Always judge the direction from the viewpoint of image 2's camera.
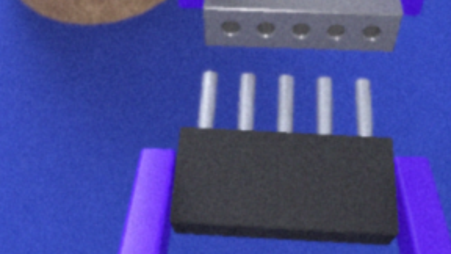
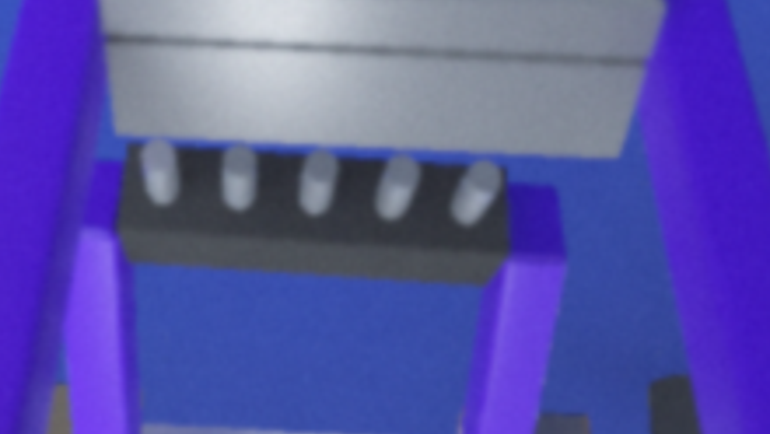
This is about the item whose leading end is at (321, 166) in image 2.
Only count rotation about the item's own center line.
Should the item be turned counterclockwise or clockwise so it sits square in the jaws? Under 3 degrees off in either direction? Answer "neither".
neither
